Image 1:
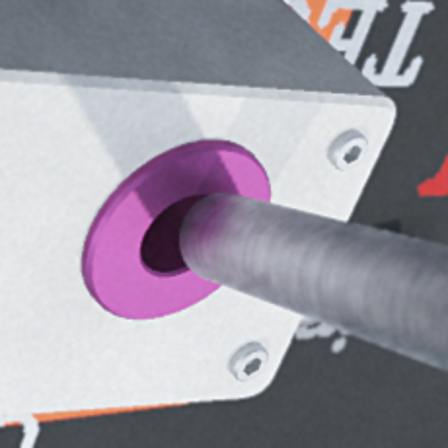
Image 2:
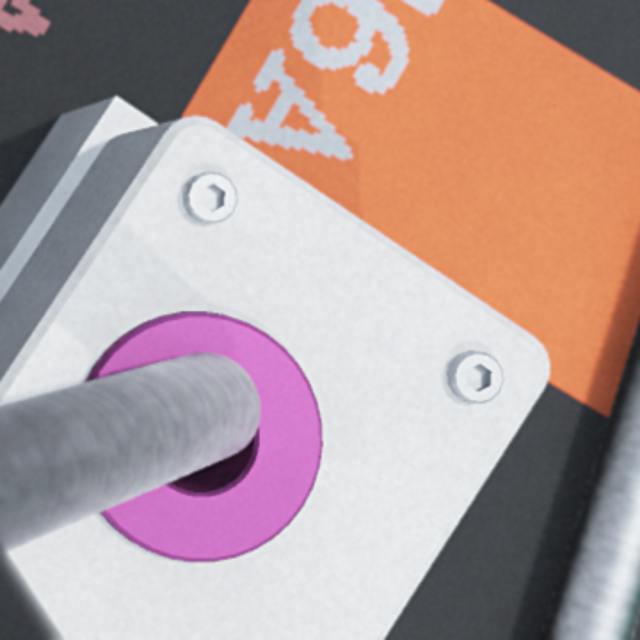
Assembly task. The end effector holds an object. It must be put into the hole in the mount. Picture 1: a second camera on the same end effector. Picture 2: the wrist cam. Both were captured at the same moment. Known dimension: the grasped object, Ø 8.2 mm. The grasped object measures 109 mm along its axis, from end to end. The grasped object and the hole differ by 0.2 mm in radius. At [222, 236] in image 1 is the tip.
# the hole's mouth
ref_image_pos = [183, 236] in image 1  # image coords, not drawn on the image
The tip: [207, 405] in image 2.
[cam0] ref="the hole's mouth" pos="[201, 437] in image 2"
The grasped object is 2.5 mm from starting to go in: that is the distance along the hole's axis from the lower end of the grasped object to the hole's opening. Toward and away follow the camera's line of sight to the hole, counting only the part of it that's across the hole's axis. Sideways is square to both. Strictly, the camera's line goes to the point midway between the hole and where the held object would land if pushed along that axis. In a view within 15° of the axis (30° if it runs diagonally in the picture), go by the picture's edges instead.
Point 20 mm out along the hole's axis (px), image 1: [300, 369]
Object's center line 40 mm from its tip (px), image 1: [393, 290]
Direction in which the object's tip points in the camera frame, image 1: [-0.45, 0.06, 0.89]
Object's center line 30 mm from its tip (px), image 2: [47, 461]
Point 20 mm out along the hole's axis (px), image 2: [283, 470]
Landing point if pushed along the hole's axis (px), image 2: [198, 402]
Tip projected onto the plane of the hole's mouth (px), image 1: [208, 221]

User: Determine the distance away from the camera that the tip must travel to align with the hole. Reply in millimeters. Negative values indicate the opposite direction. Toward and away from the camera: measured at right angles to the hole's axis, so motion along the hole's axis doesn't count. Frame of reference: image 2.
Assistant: 1.0

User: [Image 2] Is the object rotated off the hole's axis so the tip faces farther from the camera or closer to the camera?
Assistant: Farther

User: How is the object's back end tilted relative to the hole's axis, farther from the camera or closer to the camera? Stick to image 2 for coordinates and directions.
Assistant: Closer

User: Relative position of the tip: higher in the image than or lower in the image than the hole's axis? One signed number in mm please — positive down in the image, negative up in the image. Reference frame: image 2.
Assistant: -2.5

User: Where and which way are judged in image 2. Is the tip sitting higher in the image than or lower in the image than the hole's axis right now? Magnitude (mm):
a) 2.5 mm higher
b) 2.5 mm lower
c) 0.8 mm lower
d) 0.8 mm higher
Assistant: a

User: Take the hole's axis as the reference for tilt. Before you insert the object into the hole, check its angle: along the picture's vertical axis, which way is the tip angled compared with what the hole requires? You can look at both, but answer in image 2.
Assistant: Up

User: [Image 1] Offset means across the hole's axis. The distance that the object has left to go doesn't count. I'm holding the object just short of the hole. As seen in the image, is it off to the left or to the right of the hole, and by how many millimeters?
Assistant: To the right, 2.6 mm
